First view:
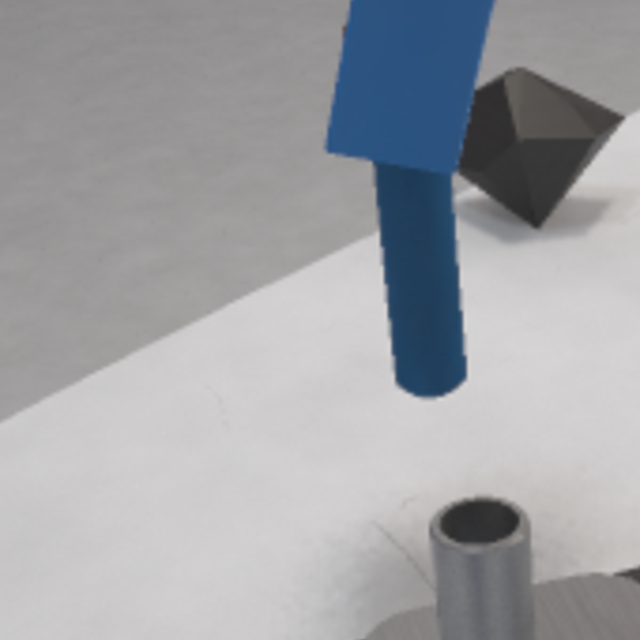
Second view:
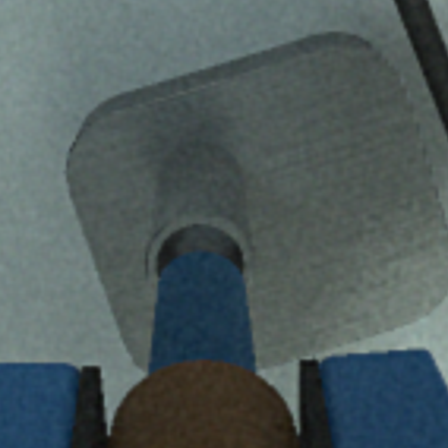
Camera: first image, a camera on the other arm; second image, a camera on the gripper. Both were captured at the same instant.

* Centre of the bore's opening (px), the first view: (479, 522)
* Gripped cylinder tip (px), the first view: (432, 385)
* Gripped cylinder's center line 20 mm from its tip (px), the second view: (202, 360)
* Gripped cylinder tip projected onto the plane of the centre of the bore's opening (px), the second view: (201, 228)
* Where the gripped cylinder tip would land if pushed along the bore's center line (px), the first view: (443, 522)

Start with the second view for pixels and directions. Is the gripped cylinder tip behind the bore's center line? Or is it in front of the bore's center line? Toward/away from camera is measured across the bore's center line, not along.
In front

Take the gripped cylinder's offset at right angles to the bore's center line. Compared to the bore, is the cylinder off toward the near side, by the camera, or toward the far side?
Toward the near side, 5.0 mm.

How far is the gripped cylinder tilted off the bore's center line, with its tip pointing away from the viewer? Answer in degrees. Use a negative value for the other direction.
1
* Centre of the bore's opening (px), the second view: (199, 265)

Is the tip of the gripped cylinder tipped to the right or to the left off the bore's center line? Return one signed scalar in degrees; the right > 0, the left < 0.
0
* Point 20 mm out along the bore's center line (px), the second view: (200, 325)
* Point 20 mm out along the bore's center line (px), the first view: (470, 395)
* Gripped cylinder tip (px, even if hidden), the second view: (201, 288)
